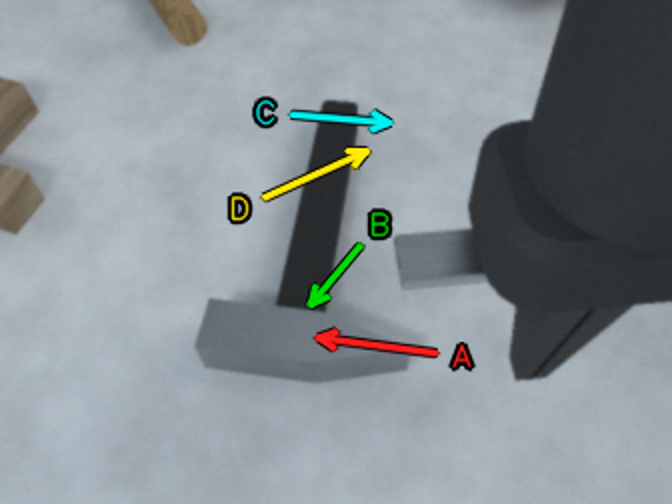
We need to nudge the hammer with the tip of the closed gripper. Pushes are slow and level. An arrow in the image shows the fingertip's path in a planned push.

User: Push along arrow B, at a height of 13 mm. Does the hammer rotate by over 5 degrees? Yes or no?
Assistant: Yes
